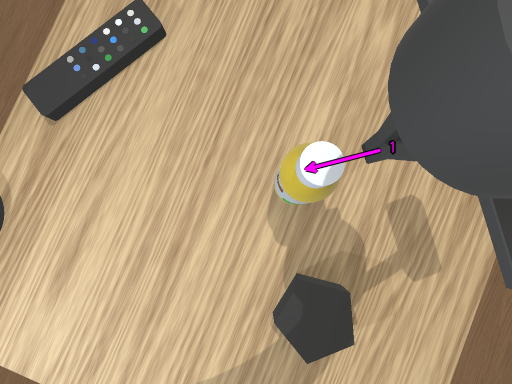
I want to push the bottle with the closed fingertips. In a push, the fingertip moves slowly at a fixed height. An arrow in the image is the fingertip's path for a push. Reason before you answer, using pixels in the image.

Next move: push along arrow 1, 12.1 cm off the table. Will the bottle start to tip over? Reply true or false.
Center of mass: (303, 177)
Path: (379, 150) to (307, 169)
The push is 12.1 cm up, and the edge of the base is 2.3 cm past the center of mass.
Tipping takes table friction over about 0.2, and most tables have more.
Answer: true
